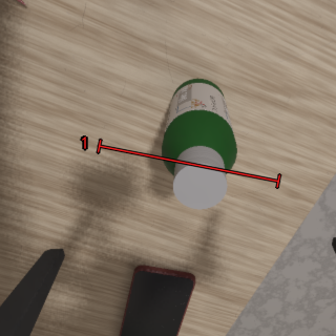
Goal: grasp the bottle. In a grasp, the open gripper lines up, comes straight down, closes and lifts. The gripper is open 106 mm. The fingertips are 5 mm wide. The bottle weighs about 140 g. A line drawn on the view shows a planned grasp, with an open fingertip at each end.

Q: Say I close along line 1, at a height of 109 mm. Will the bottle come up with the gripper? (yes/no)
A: yes
